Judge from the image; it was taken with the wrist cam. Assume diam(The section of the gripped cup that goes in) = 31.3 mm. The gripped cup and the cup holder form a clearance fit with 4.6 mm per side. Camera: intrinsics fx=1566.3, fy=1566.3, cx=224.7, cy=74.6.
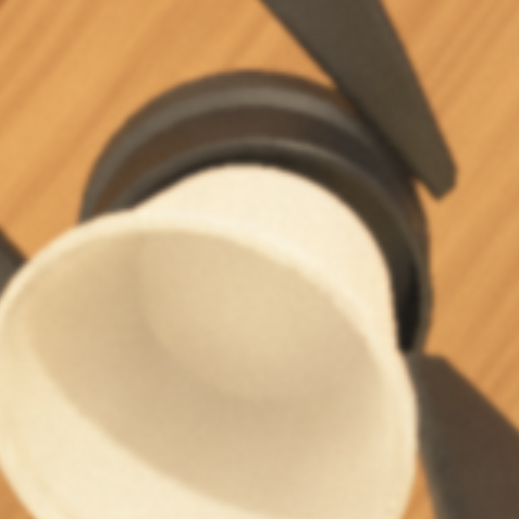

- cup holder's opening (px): (255, 308)
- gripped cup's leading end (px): (258, 289)
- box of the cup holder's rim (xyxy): [88, 152, 420, 453]
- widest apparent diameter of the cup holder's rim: 333 px
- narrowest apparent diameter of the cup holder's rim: 299 px
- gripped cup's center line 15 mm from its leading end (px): (225, 354)
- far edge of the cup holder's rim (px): (263, 453)
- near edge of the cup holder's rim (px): (246, 152)
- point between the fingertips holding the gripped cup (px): (194, 362)
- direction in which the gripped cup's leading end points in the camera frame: [0.26, -0.35, 0.90]
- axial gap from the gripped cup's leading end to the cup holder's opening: 4.4 mm
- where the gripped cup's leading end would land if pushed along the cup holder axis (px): (257, 272)
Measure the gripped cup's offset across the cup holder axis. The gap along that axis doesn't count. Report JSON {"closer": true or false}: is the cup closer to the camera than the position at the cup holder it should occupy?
{"closer": true}
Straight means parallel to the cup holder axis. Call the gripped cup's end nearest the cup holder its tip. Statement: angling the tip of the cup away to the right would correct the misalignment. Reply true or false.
false
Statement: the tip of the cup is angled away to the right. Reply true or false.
true
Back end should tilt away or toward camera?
toward
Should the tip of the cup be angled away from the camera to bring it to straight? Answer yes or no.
yes
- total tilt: 15.7°
